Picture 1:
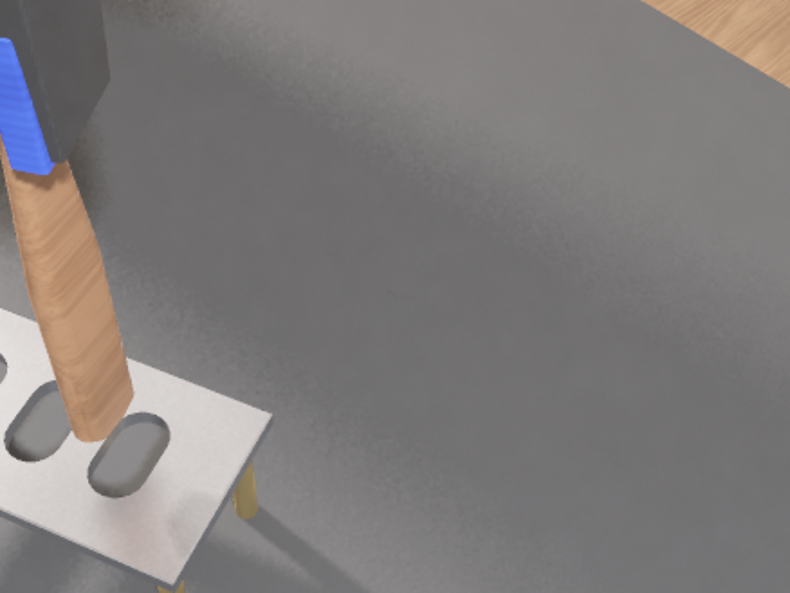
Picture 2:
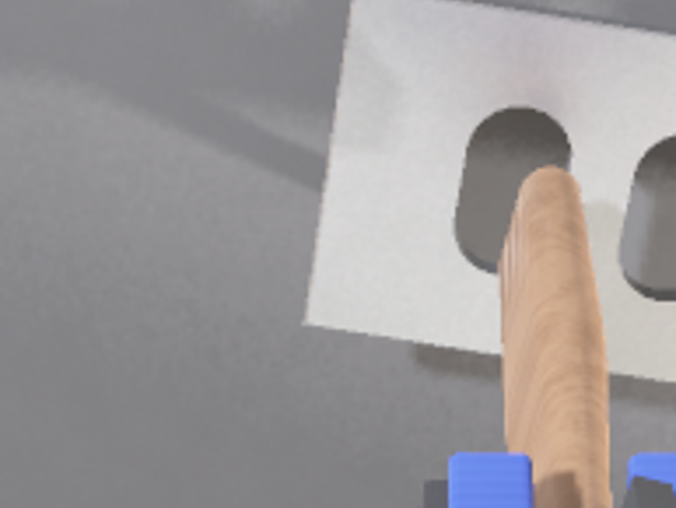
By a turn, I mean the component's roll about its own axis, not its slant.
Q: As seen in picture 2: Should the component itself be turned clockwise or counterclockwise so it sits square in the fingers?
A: counterclockwise

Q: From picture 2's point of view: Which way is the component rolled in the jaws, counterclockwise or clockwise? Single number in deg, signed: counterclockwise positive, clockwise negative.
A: -15

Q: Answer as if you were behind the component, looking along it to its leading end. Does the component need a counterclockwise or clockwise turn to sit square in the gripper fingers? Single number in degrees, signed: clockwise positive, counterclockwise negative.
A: -15

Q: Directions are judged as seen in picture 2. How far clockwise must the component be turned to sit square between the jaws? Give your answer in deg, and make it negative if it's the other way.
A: -15
